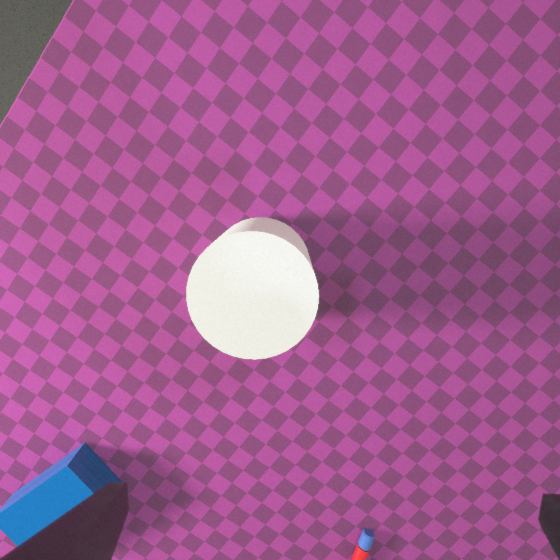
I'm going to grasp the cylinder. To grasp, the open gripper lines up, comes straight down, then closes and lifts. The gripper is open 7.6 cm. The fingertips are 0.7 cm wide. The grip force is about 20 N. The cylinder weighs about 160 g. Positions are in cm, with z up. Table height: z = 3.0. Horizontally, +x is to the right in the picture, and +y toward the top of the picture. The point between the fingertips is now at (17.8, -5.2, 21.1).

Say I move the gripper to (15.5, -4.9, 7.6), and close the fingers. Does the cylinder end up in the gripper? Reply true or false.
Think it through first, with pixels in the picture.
Open fingertips: (178, 293) and (335, 296)
Their height above the table: 4.6 cm
Way in: clear.
The fingers overlap it by 2.2 cm from their tips.
Width at the pads: 5.6 cm
Once gripped, the pads press on it head-on.
Weight: about 160 g
Center of mass: (257, 279), 0.5 cm horizontally from the middle of where it's gripped
The pads can hold that.
Answer: true

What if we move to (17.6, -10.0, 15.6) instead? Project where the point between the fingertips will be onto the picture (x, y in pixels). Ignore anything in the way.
(306, 505)

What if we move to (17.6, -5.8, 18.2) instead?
(312, 439)
